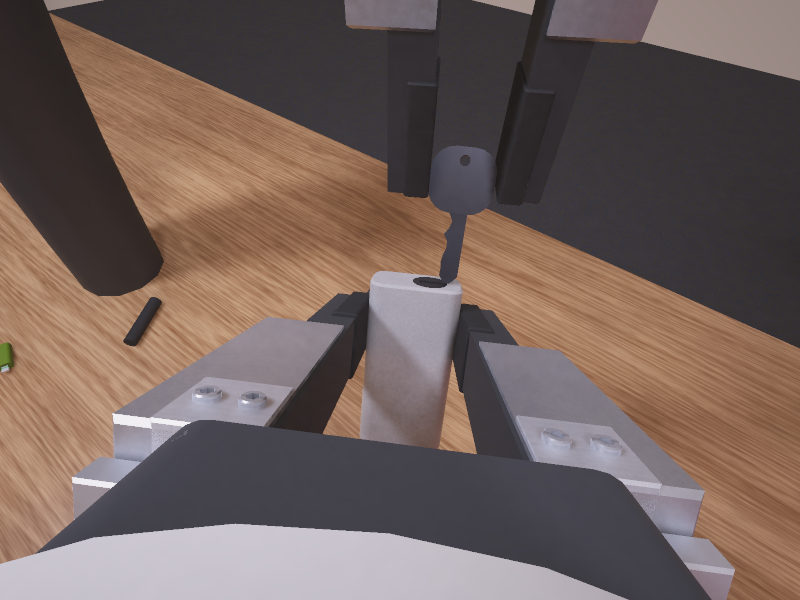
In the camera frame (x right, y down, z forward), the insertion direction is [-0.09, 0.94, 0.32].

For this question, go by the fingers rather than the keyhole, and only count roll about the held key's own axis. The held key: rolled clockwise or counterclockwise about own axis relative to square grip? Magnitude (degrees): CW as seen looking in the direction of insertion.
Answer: 5° clockwise
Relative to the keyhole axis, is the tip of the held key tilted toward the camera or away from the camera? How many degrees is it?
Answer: 6° toward
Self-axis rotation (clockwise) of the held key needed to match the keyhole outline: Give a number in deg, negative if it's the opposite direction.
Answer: -5
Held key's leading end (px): (445, 282)
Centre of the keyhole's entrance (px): (429, 282)
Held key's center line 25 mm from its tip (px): (455, 220)
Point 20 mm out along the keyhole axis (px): (435, 233)
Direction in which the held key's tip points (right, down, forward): [-0.13, 0.97, 0.23]
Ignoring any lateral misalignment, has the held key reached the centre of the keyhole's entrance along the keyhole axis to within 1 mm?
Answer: Yes
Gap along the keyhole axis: 0.6 mm
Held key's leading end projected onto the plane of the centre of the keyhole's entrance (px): (445, 284)
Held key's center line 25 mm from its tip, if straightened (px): (454, 220)
